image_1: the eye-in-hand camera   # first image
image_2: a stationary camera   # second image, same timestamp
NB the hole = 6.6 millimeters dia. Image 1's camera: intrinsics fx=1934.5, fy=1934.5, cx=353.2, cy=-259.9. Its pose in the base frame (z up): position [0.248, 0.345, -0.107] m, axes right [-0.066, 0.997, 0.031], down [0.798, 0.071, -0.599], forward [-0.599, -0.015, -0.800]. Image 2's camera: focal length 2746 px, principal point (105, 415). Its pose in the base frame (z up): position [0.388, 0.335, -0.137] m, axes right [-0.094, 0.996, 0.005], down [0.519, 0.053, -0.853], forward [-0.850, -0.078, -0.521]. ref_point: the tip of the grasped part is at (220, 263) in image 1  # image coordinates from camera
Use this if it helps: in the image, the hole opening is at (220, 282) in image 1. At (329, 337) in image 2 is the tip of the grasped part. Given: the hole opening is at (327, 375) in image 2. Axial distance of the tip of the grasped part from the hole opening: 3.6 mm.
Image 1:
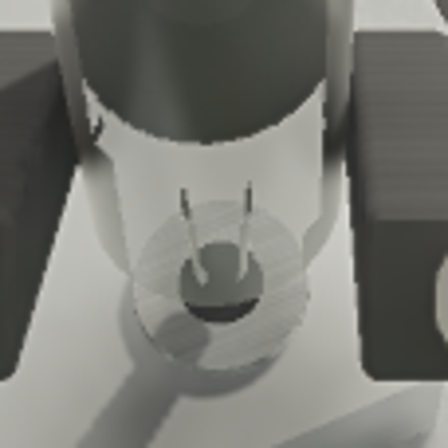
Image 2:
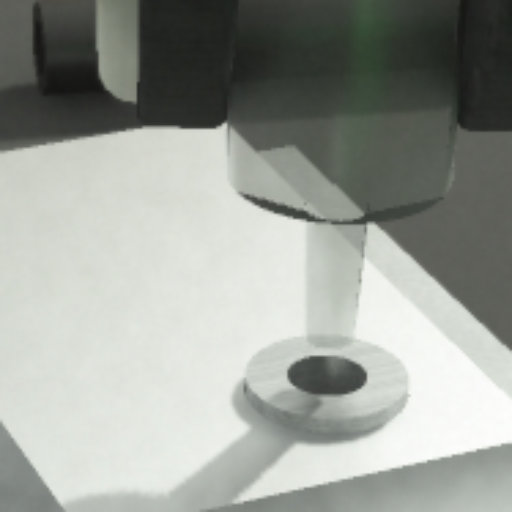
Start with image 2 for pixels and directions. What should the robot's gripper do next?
It's lined up and straight, so slide it straight in.
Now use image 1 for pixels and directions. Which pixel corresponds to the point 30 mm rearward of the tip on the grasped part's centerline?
(209, 81)
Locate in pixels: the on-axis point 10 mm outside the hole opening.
(217, 231)
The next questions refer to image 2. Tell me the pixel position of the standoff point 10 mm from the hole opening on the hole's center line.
(332, 268)
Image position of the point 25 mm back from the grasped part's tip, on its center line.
(345, 54)
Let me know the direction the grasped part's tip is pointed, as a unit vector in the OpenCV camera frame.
[-0.01, 0.85, 0.52]
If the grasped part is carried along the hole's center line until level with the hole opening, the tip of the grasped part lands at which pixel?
(327, 374)
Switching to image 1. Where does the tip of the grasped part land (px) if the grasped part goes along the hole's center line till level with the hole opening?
(221, 281)
